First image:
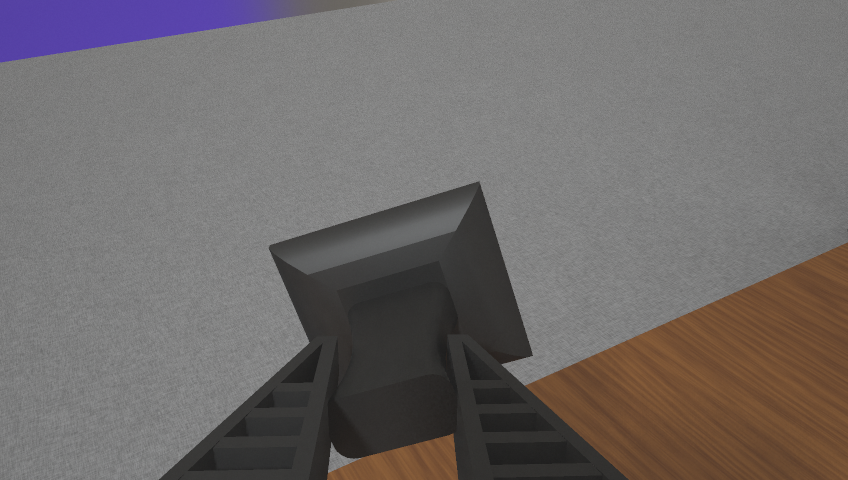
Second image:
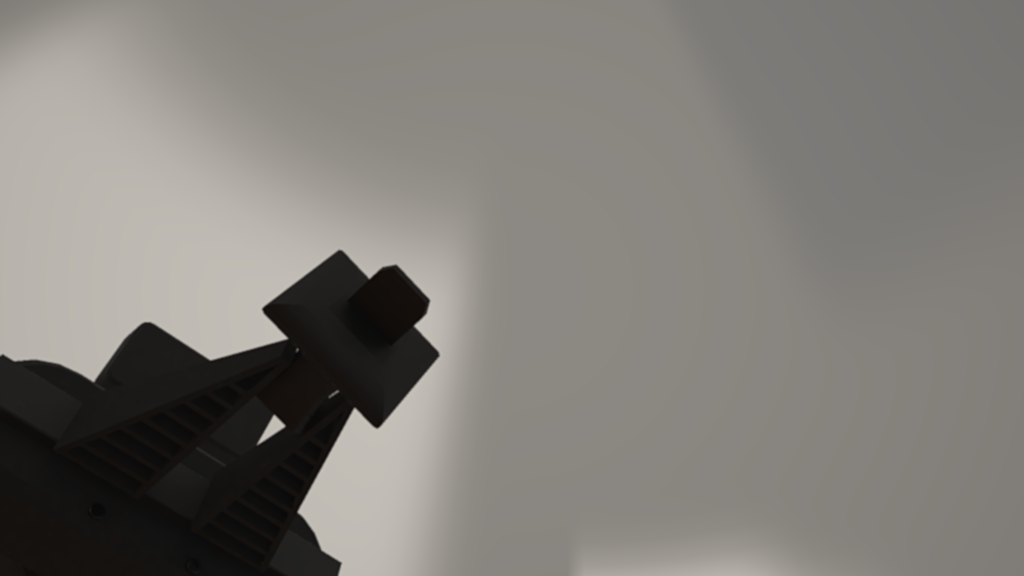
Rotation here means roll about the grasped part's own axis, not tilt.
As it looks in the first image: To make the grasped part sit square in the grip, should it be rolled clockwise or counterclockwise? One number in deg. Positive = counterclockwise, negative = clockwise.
-19
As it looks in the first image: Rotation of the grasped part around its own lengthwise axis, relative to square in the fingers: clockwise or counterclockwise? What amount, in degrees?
19° counterclockwise
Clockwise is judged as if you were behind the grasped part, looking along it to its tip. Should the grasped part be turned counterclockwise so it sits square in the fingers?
no
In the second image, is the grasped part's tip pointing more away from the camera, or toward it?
toward
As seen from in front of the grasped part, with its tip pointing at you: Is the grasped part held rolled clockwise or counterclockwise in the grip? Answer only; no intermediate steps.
clockwise
